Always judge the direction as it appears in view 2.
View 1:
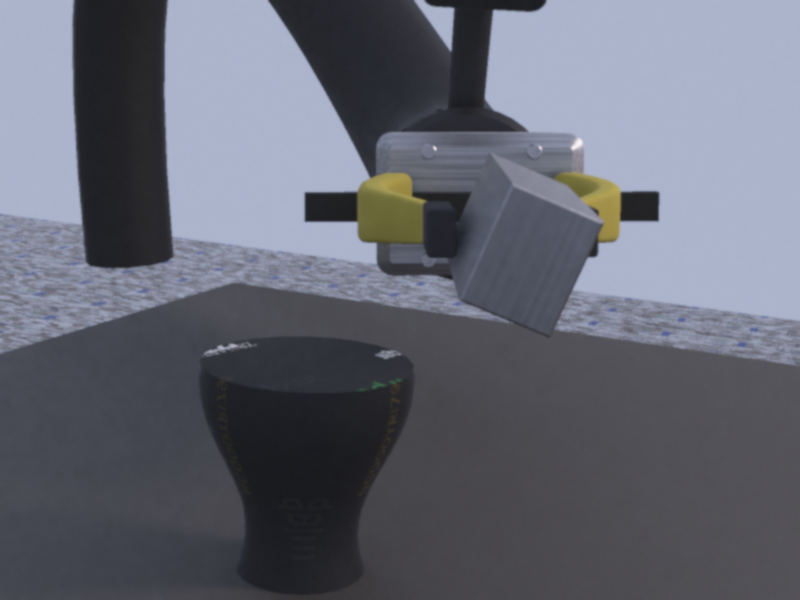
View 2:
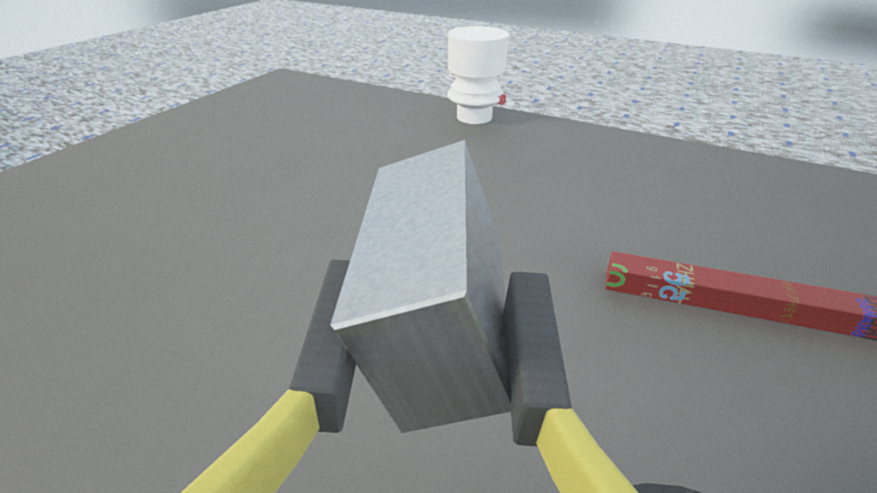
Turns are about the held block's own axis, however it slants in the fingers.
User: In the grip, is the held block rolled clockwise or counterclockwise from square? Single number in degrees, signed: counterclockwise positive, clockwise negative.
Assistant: +23
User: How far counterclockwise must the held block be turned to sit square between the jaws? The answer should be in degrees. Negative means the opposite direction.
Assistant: -23
